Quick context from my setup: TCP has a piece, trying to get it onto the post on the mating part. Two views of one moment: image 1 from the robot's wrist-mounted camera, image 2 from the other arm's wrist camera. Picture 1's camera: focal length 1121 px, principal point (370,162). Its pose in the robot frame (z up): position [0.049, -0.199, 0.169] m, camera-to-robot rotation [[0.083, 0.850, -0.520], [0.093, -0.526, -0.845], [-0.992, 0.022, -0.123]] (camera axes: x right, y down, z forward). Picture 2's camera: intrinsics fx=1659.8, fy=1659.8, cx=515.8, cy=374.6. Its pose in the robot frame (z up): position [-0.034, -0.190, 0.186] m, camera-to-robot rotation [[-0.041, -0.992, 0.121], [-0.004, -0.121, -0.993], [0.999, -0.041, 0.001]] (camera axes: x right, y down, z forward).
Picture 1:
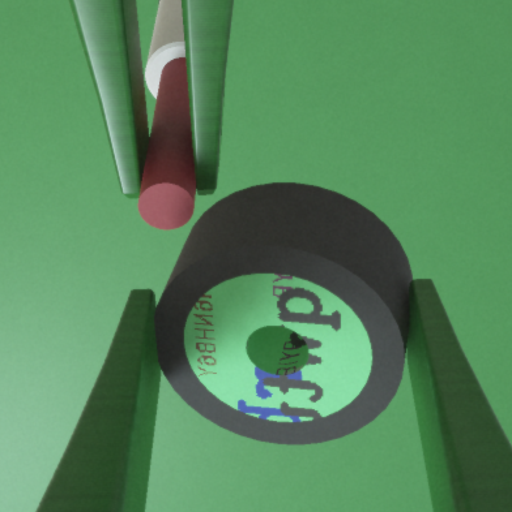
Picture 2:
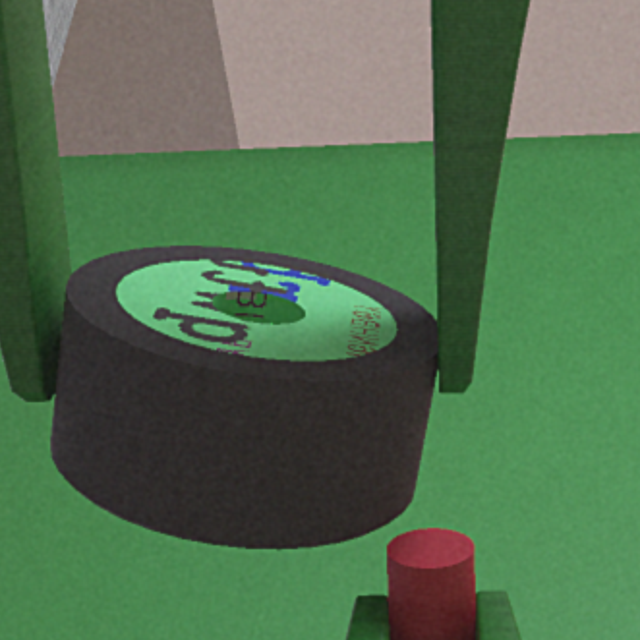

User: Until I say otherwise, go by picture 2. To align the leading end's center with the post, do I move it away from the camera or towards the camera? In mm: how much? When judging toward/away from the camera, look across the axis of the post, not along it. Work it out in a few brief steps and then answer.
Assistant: Picture 2: leading end at (235,467), post at (430,547)
Picture 1: leading end at (297,279), post at (166,206)
Let g be the gap along the axis, d the offset away from picture 2's camera, and s the offset to the right in picture 2
s ≈ -17.4 mm
In picture 2 it looks 8.1 mm out along the axis: 0.89 g + 0.45 d + 0.03 s = 8.1
In picture 1 it looks 8.2 mm out along the axis: 0.54 g + 0.81 d + 0.22 s = 8.2
Solving: g = 3.3 mm, d = 12.7 mm
Answer: 12.7 mm towards
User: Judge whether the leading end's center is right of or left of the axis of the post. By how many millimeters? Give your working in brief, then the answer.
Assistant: Leading end at (235,467), post at (430,547)
Gap along the axis ≈ 3.3 mm
Pushed straight on, it lands at (238,498)
Its miss has a component of 189.5 px left
Scale that way ≈ 10.88 px/mm
Offset = 189.5 / 10.88 = 17.4 mm
Answer: 17.4 mm left
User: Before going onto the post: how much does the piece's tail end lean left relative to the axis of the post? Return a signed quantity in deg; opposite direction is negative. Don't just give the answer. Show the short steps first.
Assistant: Leading end at (235,467)
10 mm back along its center line: (250,370)
If it were straight, that would be at (228,368)
The difference has a component of 21.0 px right
At about 10.93 px/mm, that's 21.0 / 10.93 = 1.9 mm
Its tail end leans asin(1.9 / 10) = 11° that way, so its leading end points left
Answer: -11
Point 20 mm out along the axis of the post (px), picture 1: (154,291)
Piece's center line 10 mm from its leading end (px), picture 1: (285,321)
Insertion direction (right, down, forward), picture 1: [-0.08, -0.50, 0.86]
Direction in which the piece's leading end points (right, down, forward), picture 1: [0.11, -0.50, 0.86]
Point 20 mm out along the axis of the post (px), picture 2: (425,337)
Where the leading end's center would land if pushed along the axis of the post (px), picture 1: (296,266)
